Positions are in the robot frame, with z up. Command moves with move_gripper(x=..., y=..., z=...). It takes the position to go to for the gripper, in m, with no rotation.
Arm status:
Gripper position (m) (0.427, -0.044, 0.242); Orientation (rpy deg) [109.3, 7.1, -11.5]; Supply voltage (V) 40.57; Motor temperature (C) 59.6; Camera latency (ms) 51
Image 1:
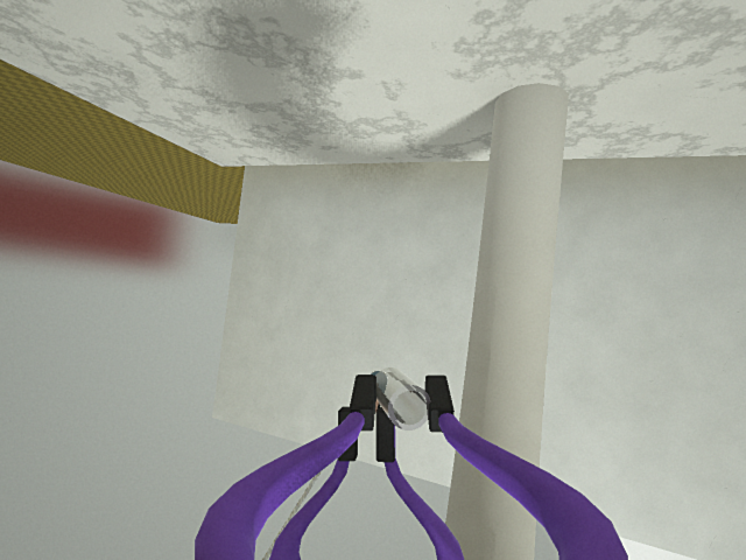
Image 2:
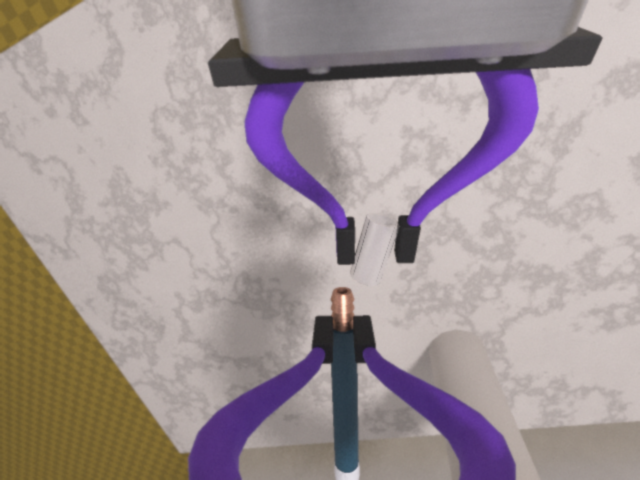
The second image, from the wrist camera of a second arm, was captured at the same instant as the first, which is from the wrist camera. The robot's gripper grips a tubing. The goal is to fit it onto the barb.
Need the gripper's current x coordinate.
0.427 m
